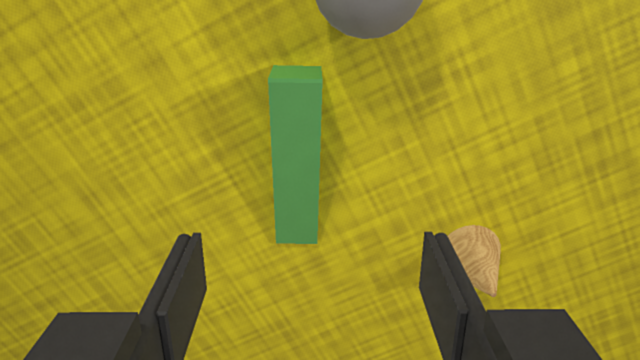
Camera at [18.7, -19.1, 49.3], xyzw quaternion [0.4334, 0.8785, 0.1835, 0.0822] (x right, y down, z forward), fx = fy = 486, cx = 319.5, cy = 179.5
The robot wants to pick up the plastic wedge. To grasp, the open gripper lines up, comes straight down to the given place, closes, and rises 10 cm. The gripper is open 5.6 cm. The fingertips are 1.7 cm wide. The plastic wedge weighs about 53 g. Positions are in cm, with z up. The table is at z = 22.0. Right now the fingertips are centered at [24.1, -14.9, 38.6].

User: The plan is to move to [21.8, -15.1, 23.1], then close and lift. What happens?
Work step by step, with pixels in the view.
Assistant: Open fingertips: [283, 71] and [387, 71]
Their height above the table: 1.1 cm
Way in: a finger hits the plastic wedge at [276, 82].
Answer: A finger hits the plastic wedge on the way in.

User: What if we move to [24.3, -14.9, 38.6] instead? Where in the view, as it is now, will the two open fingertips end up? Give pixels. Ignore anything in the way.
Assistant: [200, 266] and [416, 265]
